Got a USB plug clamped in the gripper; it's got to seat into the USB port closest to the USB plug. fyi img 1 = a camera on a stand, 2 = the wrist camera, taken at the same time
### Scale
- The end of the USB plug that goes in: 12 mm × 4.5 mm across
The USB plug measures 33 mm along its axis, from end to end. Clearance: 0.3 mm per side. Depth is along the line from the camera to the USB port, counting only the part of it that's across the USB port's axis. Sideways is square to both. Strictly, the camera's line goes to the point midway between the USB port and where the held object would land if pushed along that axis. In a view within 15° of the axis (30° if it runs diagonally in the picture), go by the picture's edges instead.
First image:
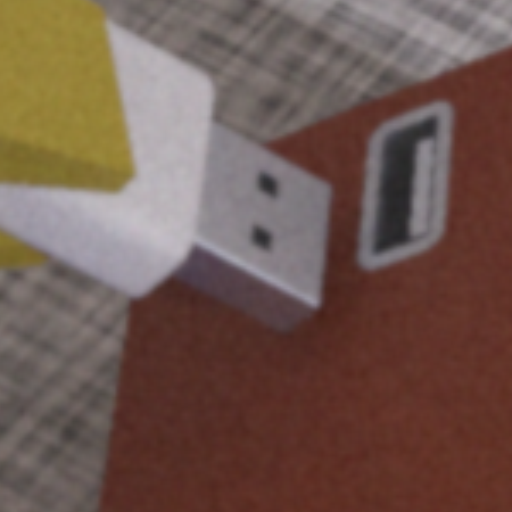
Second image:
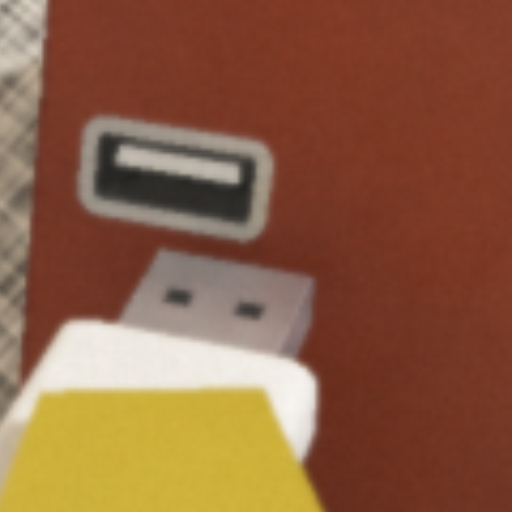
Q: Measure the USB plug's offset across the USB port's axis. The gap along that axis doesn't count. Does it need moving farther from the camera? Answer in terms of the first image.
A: Yes.
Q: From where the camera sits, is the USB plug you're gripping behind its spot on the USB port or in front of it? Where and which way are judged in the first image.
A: In front
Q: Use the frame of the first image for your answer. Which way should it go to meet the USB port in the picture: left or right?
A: Right
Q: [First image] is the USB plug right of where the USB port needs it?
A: no
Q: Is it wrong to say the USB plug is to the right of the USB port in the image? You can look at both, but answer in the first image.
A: Yes
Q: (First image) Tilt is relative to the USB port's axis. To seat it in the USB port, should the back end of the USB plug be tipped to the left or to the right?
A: right
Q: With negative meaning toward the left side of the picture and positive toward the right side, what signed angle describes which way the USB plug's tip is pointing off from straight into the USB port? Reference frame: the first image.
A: +17°
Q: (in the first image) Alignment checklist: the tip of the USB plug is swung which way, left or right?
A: right
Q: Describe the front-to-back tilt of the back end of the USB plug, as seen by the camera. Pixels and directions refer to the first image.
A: Leaning away from the camera
